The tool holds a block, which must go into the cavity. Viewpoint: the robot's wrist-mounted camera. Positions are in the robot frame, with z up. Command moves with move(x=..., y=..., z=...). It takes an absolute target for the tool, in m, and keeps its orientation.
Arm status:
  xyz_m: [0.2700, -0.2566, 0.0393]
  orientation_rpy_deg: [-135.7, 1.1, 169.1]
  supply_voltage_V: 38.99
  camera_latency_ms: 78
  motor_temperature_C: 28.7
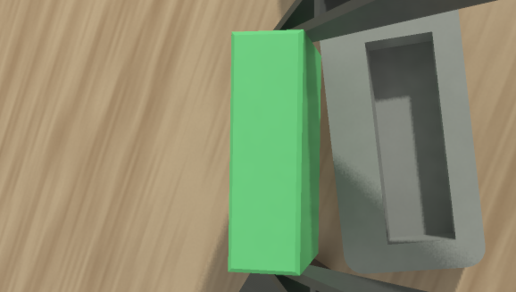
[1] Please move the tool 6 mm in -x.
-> move(x=0.2640, y=-0.2566, z=0.0393)
